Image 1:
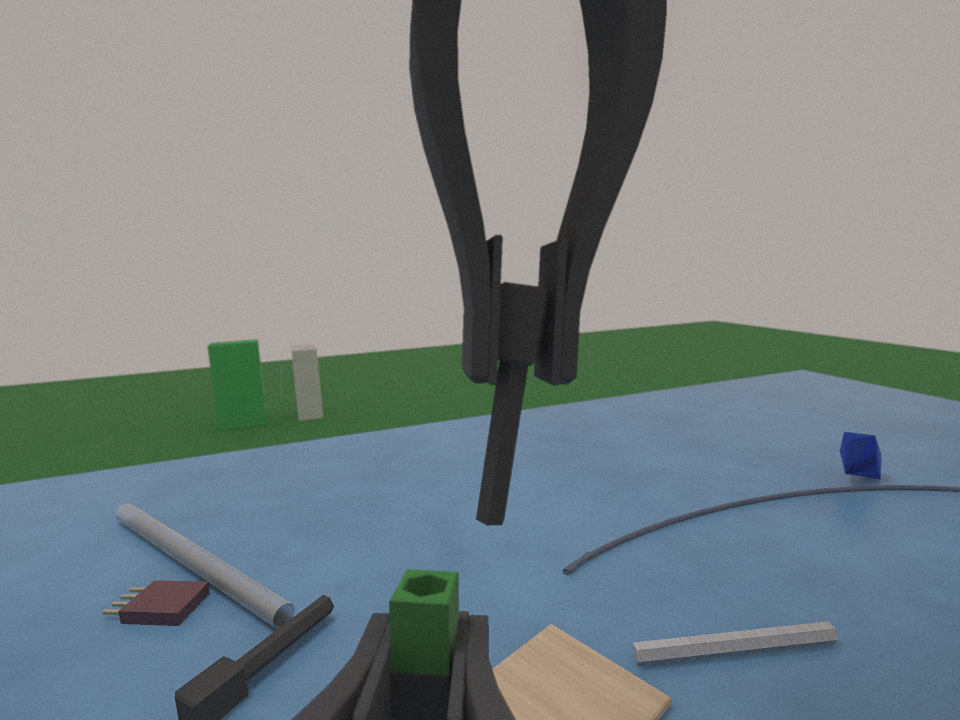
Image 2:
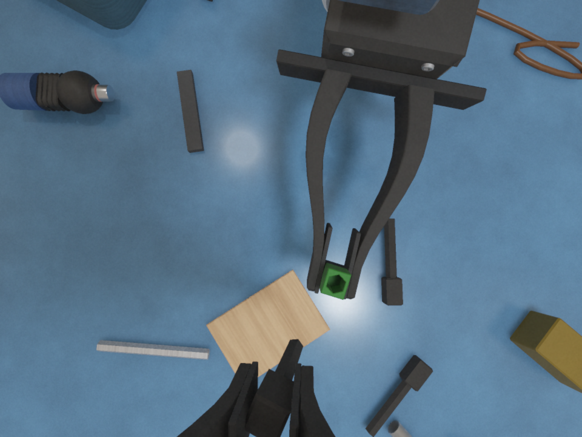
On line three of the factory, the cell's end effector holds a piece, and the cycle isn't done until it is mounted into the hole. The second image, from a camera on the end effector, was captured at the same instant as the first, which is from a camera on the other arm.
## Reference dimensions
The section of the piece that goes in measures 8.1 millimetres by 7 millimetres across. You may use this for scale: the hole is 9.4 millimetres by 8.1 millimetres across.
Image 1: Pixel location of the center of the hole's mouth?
(426, 584)

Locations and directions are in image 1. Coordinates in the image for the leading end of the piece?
(490, 519)

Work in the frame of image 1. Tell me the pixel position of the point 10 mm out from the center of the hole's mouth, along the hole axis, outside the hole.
(425, 534)

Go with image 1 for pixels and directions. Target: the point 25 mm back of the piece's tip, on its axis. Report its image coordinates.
(504, 427)

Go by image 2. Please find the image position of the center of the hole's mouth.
(336, 284)

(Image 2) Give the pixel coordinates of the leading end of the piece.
(295, 346)

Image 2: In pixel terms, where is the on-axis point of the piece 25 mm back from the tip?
(286, 368)

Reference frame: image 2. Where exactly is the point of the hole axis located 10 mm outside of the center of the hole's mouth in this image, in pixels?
(338, 289)

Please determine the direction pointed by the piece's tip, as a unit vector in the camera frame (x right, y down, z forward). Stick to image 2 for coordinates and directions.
[0.15, 0.05, 0.99]

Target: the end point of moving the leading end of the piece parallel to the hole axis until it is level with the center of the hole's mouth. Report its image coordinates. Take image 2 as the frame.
(295, 346)

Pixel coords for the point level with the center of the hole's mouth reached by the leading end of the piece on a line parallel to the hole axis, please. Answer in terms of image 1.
(490, 522)

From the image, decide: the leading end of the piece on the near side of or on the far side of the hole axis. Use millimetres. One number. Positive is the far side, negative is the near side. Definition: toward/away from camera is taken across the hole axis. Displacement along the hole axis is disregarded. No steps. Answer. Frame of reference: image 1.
32.9

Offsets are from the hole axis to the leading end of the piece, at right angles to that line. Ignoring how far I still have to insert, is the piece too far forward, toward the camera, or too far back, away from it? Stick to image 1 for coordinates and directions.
It's too far back.

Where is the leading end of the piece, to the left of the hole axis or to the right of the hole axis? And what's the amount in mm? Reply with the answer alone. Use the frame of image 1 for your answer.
14.5 mm right

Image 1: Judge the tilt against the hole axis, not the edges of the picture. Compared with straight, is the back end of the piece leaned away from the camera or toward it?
Toward the camera

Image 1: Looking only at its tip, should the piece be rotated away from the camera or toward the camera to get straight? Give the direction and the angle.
Toward the camera, 4°

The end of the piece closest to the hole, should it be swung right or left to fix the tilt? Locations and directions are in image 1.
It should be swung right.

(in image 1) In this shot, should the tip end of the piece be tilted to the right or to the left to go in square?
It should be tilted to the right.

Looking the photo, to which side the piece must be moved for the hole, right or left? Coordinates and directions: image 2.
Right

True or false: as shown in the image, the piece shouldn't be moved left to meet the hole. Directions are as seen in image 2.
True
